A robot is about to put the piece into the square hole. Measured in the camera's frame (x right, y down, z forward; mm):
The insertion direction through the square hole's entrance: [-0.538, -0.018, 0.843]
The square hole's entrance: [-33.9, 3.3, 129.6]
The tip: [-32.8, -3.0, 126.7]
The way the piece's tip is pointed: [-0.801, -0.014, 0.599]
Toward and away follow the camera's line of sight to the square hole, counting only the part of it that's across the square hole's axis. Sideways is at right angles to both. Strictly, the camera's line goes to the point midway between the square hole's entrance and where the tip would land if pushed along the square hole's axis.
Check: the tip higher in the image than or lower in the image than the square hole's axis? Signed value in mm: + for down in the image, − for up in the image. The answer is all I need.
-6.3
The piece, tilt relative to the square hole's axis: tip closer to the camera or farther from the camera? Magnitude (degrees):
closer, 21 degrees
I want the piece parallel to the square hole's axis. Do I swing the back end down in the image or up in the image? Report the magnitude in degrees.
down, 1 degree
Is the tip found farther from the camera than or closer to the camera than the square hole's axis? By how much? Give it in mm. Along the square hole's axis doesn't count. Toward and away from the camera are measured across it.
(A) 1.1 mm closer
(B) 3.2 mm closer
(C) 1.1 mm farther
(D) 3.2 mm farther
A
